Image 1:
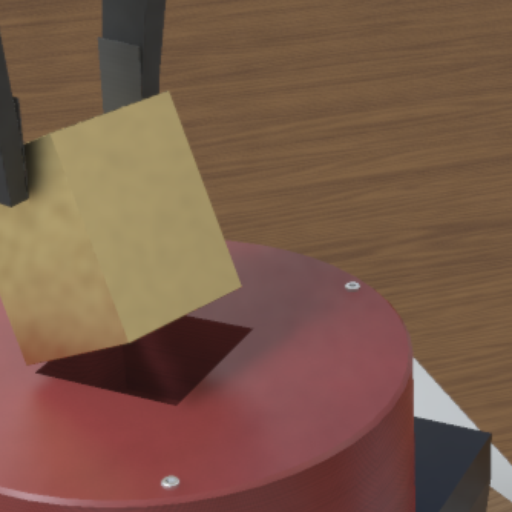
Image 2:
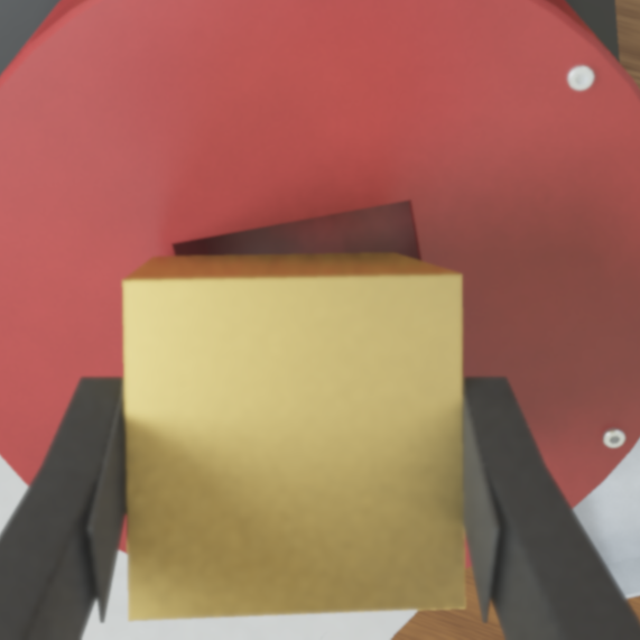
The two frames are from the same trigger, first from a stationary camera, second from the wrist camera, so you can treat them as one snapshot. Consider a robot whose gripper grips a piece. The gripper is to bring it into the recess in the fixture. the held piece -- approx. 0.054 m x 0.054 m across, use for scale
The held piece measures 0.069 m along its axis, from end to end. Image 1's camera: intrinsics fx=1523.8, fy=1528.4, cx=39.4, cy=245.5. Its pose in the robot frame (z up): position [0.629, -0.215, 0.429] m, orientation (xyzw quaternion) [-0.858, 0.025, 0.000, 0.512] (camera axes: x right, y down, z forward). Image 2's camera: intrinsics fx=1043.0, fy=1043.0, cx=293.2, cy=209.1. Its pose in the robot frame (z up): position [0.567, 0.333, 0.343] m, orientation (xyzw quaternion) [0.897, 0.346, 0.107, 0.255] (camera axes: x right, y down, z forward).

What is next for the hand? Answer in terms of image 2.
Swing the piece's rear end 3.9 degrees left and 25.7 degrees away from the camera, pivoting on its leading end. Roll it 11.8 degrees counterclockwise, as seen from its rear end. Move the piece 9 mm right and 4 mm toward the camera. Then push it straight in.
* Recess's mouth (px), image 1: (145,350)
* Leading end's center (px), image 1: (133,326)
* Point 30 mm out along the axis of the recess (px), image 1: (137,272)
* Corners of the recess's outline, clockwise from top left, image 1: (34,373), (117,302), (253,328), (176,406)
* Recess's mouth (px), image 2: (313,323)
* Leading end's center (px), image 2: (275,374)
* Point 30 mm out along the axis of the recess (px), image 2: (315,400)
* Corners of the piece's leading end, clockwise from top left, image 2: (153,256), (393,252), (396,490), (156,497)
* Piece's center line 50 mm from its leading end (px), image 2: (289,421)
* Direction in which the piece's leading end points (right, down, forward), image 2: [-0.06, -0.01, 1.00]
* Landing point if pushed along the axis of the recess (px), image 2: (277,338)
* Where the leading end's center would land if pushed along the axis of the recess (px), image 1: (137,364)
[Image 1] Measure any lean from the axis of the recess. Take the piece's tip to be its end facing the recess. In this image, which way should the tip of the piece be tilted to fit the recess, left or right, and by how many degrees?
Left, 14.9 degrees
